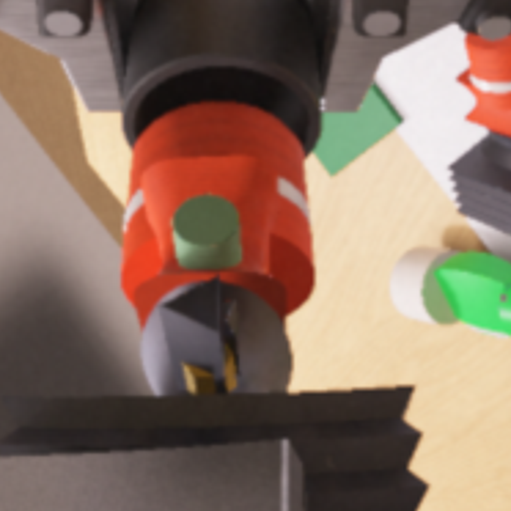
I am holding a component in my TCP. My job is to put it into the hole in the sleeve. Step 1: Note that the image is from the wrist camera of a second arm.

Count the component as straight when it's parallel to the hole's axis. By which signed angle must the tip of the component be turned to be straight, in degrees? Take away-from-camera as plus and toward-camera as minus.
-2.7°
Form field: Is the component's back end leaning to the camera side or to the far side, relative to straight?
The back end leans 2.7° to the camera side.
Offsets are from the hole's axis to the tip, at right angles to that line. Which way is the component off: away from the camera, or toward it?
away
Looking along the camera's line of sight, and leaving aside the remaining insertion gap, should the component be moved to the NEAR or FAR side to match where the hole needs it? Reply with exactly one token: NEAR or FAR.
NEAR
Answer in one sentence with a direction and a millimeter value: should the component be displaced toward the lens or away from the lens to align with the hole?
It should be displaced 2.0 mm toward the lens.
